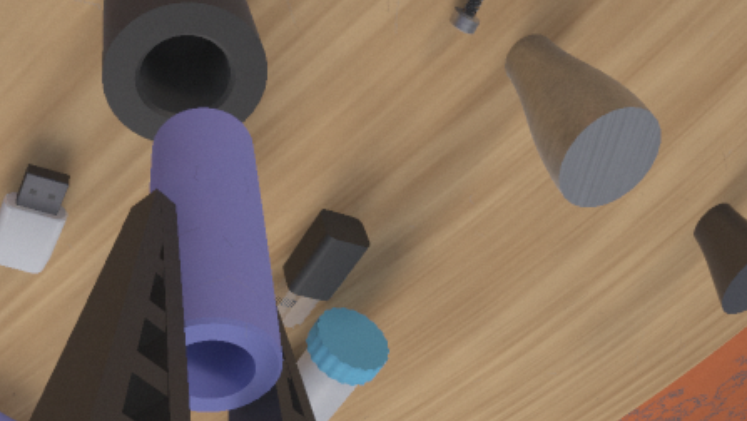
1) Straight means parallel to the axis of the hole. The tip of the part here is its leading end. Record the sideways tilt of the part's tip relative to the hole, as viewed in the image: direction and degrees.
Right, 3.7°
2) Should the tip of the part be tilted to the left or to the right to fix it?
The tip should be tilted to the left.
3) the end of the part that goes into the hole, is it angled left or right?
right
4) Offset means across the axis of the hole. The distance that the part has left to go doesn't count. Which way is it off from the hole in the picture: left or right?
Right
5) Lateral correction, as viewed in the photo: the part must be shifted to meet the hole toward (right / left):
Left
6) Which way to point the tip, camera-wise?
Toward the camera.
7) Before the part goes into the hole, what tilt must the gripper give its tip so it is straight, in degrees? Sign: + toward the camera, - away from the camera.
+4.7°
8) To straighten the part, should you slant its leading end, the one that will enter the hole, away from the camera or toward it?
toward
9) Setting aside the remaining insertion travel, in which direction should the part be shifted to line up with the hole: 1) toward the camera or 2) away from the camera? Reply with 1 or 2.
2
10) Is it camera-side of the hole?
Yes.
